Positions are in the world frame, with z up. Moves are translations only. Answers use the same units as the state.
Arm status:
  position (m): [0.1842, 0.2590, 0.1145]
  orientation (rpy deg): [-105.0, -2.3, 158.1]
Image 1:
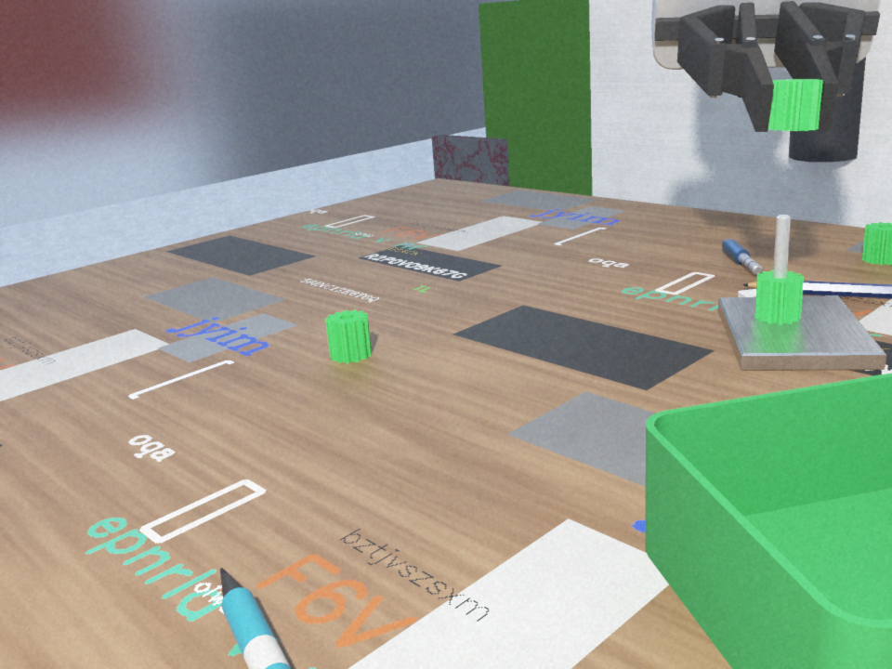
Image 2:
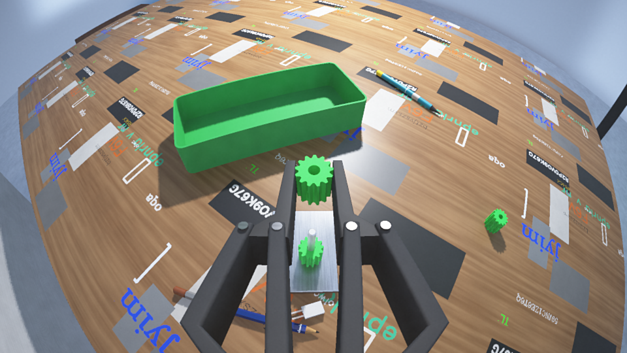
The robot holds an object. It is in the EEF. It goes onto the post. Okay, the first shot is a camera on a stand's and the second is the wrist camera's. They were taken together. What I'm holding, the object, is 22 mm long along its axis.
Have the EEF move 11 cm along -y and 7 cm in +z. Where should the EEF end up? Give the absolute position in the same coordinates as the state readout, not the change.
[0.1842, 0.1490, 0.1845]
